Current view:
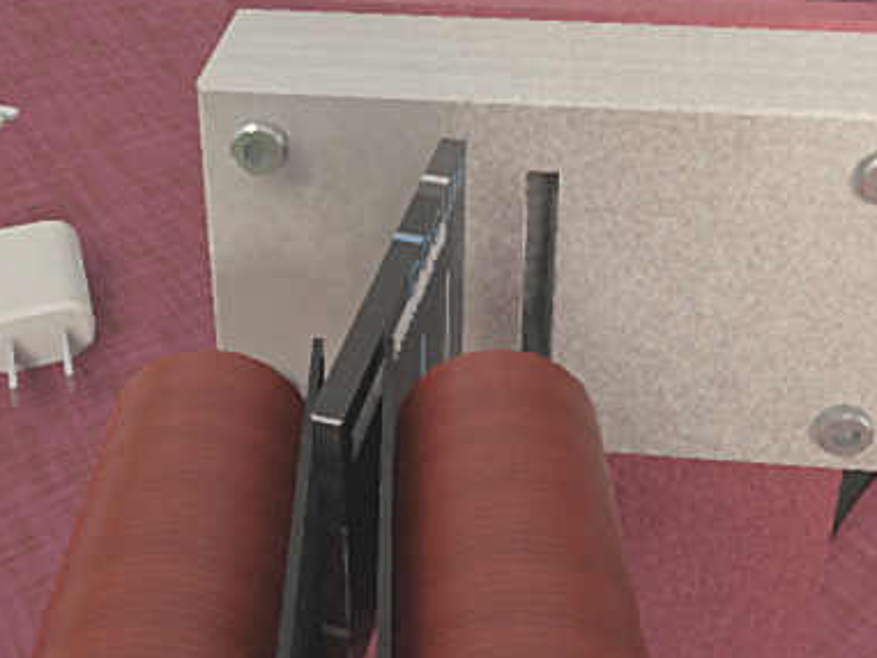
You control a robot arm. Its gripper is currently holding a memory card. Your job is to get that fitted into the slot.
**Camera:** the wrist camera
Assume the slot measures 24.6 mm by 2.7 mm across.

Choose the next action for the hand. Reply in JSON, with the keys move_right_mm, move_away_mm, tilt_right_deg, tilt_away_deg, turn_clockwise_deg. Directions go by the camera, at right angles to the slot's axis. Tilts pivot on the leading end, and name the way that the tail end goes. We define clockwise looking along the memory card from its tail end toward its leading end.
{"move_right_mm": 7.6, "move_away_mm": 5.2, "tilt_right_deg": 10, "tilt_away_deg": -2, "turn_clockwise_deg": 0}
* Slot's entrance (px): (538, 291)
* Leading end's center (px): (453, 256)
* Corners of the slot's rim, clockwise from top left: (528, 173), (559, 174), (547, 400), (518, 398)
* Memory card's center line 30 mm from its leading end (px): (342, 537)
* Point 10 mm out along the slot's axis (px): (539, 367)
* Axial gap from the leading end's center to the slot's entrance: 2.8 mm
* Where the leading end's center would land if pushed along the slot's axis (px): (454, 237)
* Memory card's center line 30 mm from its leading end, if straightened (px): (424, 538)
